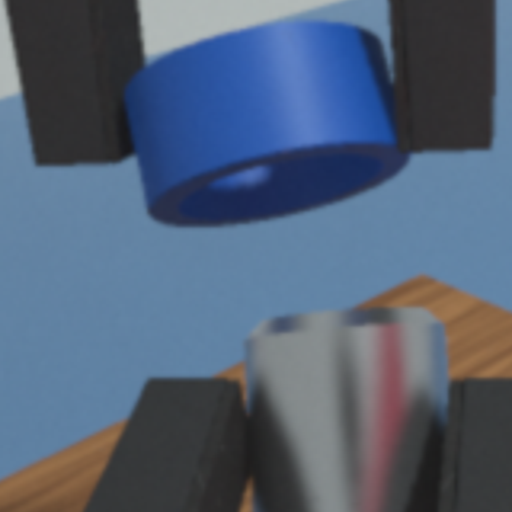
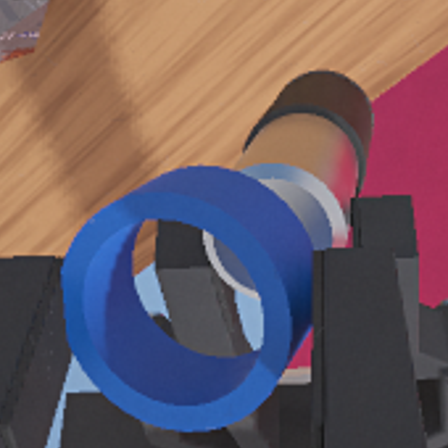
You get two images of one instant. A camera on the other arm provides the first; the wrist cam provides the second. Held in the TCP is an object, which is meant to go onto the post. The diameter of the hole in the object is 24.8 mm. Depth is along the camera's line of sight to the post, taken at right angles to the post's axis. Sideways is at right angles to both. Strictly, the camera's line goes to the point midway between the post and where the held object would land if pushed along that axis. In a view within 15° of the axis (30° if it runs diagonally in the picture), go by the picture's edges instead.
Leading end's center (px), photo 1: (282, 188)
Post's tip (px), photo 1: (343, 316)
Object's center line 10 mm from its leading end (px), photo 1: (264, 110)
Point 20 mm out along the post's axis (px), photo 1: (332, 149)
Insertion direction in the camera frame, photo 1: [0.08, 0.98, -0.19]
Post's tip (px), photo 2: (272, 237)
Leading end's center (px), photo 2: (212, 274)
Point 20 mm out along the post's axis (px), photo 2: (251, 284)
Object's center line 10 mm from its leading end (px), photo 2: (184, 300)
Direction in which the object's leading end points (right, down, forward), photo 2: [0.29, -0.16, 0.94]
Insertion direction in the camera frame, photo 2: [0.13, -0.17, 0.98]
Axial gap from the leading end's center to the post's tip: 0.016 m
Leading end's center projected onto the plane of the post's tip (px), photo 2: (232, 238)
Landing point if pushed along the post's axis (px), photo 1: (290, 321)

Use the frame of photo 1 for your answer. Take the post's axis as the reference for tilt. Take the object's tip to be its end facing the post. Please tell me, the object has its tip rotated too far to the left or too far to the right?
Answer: Too far to the right.

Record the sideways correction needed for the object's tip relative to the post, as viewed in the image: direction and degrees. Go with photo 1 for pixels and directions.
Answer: Left, 9°

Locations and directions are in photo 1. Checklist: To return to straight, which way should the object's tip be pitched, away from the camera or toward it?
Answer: The tip should be pitched 3° away from the camera.

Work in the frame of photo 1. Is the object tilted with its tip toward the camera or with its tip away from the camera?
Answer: It's tilted 3° with its tip toward the camera.

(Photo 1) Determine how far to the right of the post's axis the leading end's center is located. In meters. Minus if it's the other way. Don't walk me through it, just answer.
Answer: -0.006

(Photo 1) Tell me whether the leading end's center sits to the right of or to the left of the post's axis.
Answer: Left

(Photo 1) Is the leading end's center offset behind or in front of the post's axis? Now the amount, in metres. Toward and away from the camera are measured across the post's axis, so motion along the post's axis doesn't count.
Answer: Behind, 0.001 m

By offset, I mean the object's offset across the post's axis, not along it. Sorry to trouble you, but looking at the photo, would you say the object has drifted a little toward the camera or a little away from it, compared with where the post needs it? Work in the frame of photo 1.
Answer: away

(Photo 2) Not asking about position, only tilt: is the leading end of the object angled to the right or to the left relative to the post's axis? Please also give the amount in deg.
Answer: Right, 9°

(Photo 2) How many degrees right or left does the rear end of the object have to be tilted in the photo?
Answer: 9° right.
